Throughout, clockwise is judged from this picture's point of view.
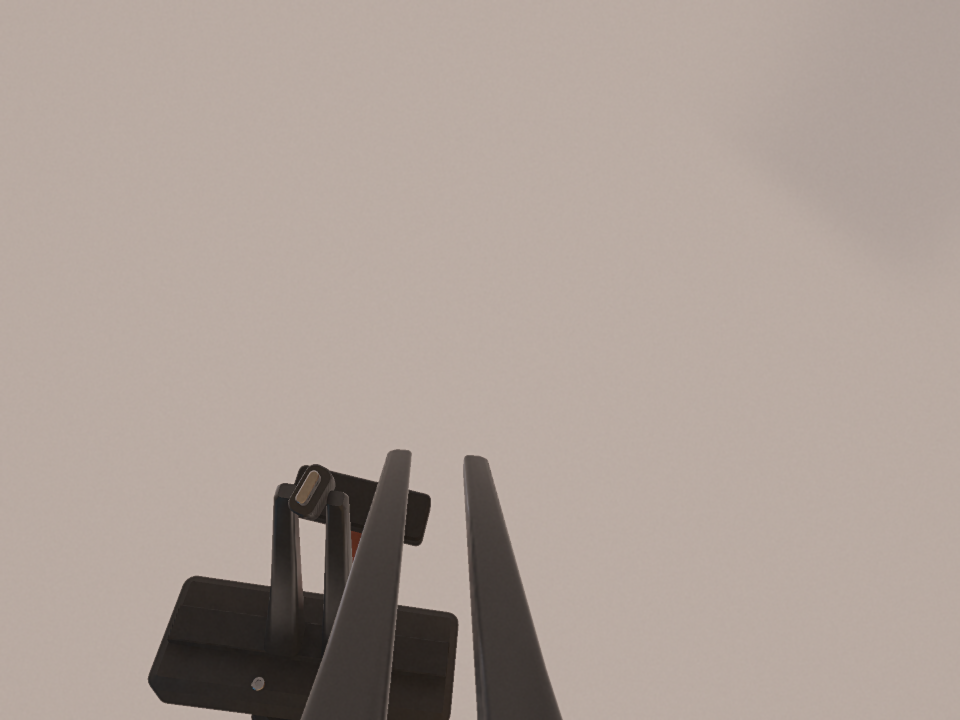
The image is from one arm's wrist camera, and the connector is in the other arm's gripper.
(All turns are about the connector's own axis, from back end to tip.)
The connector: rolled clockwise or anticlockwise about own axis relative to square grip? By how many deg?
clockwise, 18°
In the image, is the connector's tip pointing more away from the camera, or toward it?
toward
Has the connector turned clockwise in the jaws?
yes
